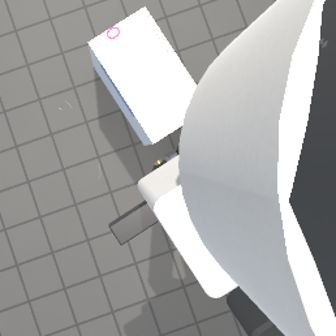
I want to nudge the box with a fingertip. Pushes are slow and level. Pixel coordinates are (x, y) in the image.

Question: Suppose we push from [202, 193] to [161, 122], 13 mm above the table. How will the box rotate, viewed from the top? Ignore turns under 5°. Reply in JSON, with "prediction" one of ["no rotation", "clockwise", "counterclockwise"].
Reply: {"prediction": "no rotation"}
